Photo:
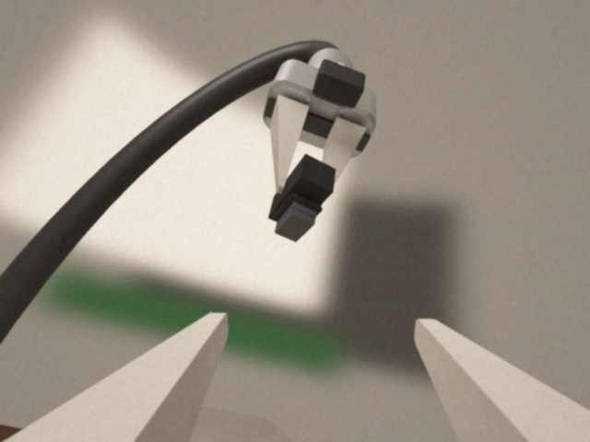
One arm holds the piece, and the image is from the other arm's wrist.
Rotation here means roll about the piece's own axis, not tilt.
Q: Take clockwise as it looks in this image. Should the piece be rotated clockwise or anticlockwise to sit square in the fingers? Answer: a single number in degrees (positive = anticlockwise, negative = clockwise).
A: 11
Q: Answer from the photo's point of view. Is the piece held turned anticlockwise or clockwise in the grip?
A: clockwise
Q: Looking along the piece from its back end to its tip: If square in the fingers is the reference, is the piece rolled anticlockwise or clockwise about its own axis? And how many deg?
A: anticlockwise, 11 deg
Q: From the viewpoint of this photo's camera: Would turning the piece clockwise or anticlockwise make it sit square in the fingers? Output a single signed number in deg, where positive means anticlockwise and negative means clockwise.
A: 11
